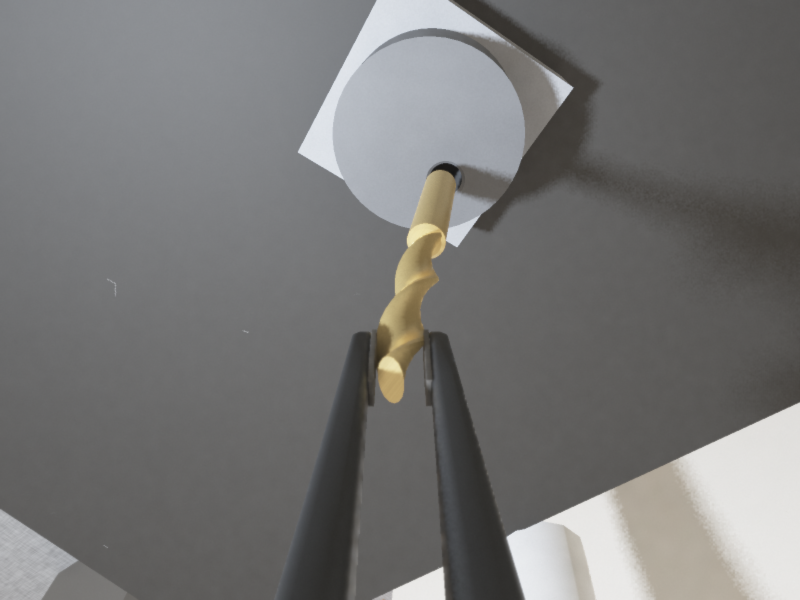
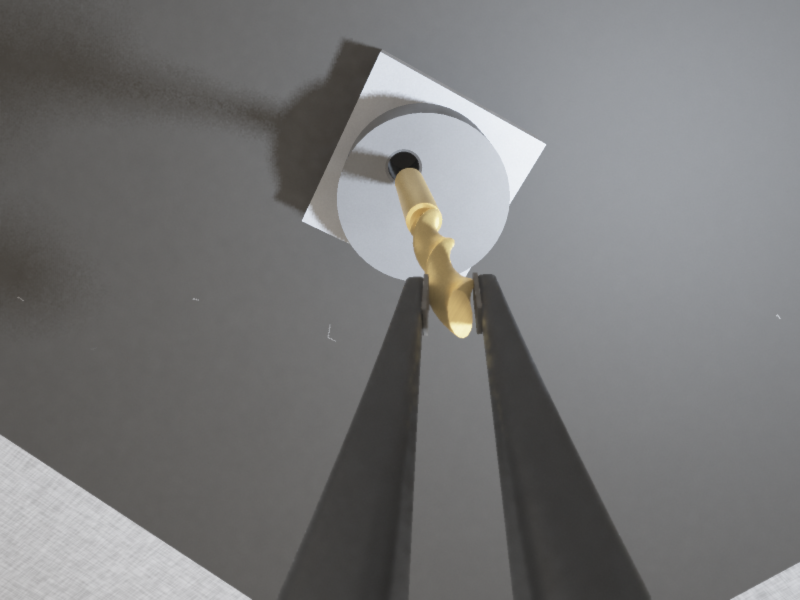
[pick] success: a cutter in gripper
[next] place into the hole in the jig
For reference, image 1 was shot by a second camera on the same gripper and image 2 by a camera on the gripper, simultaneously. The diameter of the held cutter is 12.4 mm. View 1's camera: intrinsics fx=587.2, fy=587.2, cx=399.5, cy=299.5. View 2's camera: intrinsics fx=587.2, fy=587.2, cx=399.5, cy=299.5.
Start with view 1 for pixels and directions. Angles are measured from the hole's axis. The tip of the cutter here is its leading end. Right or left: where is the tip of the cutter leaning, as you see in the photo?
right
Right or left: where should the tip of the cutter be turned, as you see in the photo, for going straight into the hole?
left
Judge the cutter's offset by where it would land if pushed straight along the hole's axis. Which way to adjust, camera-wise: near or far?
Far.
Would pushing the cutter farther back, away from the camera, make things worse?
No
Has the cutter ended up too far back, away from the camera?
No
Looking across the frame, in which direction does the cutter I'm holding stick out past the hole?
To the left.
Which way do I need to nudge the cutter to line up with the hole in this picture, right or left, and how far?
Right, 2 mm
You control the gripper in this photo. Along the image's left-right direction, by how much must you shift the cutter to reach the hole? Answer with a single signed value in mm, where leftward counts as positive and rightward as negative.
-2 mm
